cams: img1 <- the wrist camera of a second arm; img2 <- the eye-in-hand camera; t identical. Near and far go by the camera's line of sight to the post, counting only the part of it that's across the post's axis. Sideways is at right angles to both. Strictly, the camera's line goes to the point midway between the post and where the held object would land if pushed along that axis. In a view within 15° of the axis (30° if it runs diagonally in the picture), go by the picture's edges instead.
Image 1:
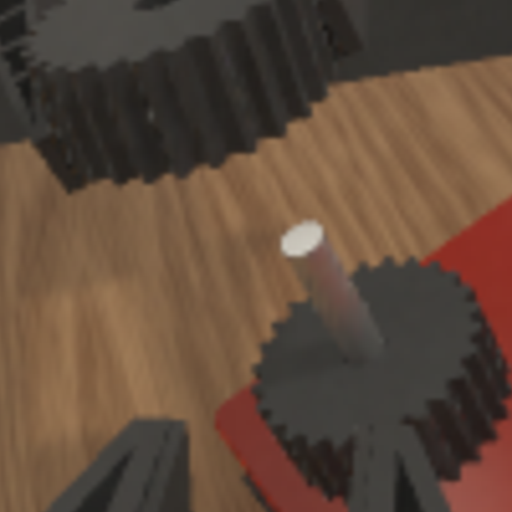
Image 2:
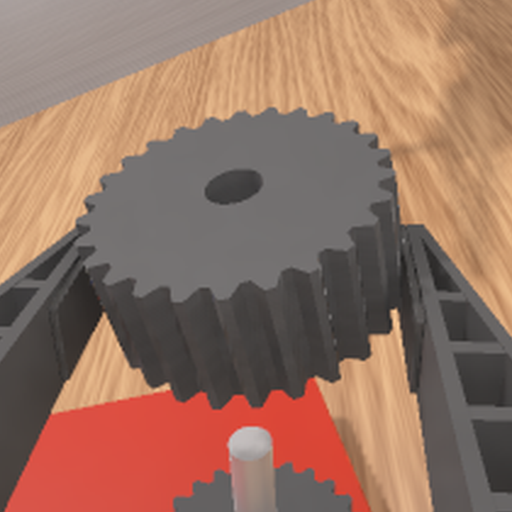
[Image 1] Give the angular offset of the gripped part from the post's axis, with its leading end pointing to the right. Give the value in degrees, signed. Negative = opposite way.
-9

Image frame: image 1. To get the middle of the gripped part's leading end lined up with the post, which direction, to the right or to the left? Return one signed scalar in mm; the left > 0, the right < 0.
-3.3

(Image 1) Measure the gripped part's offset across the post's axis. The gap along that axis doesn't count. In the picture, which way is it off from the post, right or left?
left

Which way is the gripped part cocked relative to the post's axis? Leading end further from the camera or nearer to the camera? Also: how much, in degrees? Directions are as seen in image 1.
8° nearer
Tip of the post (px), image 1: (301, 239)
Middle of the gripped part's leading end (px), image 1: (201, 106)
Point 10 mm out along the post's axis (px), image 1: (277, 195)
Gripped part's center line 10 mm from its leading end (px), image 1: (179, 48)
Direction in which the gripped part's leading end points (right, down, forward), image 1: [0.27, 0.79, 0.55]
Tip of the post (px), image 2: (250, 443)
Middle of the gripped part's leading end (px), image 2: (260, 286)
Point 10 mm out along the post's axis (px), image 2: (246, 397)
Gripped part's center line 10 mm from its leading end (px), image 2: (246, 234)
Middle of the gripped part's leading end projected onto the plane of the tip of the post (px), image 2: (270, 442)
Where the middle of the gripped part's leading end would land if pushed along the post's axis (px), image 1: (283, 248)

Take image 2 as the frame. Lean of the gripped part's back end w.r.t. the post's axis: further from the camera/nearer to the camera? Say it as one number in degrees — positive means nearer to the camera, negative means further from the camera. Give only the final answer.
8

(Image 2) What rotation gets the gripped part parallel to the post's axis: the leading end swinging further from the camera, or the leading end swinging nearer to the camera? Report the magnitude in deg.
8° nearer
